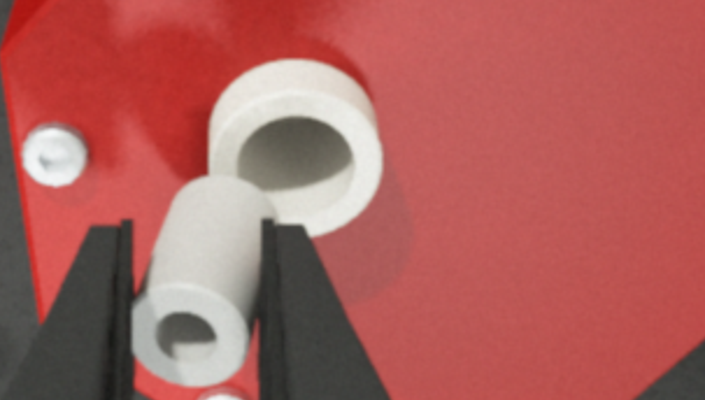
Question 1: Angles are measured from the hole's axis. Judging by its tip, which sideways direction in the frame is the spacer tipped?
Right
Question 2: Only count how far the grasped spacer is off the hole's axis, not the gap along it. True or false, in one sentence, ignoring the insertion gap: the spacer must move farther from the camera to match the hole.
False, it must not move farther from the camera.
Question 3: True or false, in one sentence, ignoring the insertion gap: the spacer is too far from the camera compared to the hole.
True, it is too far from the camera.
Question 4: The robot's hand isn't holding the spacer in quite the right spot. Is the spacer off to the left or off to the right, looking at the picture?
It's off to the left.
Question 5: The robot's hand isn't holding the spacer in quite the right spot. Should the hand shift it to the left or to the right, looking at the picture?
It should shift it to the right.
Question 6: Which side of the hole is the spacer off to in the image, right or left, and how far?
Left, 7.3 mm
